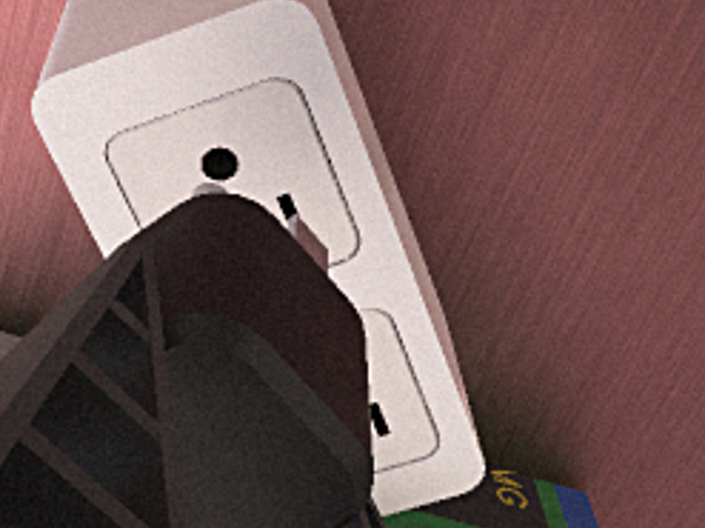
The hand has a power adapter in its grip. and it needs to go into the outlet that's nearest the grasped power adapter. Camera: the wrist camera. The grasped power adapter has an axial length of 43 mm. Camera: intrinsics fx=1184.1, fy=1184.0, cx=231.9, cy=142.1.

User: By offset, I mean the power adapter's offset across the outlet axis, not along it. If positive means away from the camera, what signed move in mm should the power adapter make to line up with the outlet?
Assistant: +5.9 mm
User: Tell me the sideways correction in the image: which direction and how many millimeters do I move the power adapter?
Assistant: Left, 0.7 mm
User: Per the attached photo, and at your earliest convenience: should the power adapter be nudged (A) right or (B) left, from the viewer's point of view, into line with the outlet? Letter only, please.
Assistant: B
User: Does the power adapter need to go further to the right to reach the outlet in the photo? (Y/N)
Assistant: N
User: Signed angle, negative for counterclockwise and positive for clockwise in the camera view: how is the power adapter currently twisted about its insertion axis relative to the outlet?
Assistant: -18°
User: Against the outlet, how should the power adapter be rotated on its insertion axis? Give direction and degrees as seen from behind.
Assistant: Clockwise 18°
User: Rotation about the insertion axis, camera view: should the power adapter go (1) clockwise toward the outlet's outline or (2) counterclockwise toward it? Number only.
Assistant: 1
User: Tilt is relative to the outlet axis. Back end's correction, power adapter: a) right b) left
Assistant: a
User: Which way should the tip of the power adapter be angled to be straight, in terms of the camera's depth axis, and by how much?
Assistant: Toward the camera, 2°
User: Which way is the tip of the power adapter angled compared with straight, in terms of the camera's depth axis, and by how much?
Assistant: Away from the camera, 2°
